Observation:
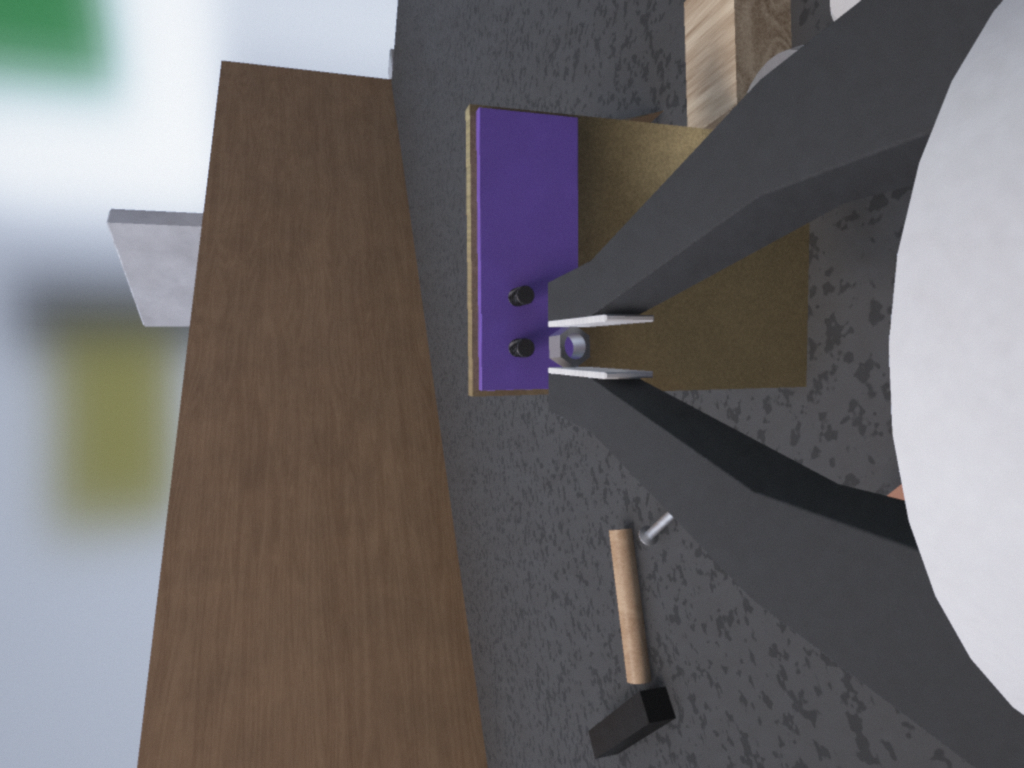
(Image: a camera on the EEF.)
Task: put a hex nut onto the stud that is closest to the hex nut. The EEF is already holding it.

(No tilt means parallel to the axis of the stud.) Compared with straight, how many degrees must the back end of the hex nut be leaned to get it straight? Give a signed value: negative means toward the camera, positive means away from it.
-16°

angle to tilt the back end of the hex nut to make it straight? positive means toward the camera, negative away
+16°

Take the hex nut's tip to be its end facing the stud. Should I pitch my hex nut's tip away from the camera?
Yes.

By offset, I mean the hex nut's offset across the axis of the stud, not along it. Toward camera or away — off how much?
1.2 mm away from the camera.

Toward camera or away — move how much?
1.2 mm toward the camera.
